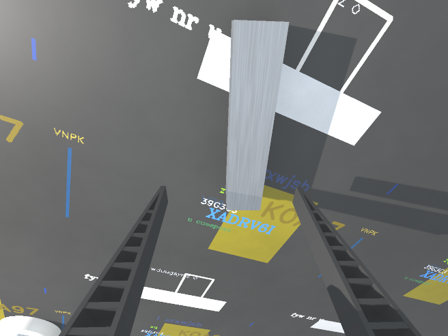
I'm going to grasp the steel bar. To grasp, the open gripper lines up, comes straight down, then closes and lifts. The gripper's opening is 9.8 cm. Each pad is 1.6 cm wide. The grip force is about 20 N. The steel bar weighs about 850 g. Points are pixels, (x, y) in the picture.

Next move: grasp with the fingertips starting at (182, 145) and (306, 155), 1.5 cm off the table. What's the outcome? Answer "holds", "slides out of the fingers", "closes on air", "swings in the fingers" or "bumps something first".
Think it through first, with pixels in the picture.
Way in: clear.
The fingers overlap it by 1.3 cm from their tips.
Width at the pads: 2.9 cm
Once gripped, the pads press on it about 5° from head-on.
Weight: about 850 g
Center of mass: (248, 130), 1.6 cm horizontally from the middle of where it's gripped
The pads can hold that.
Answer: holds
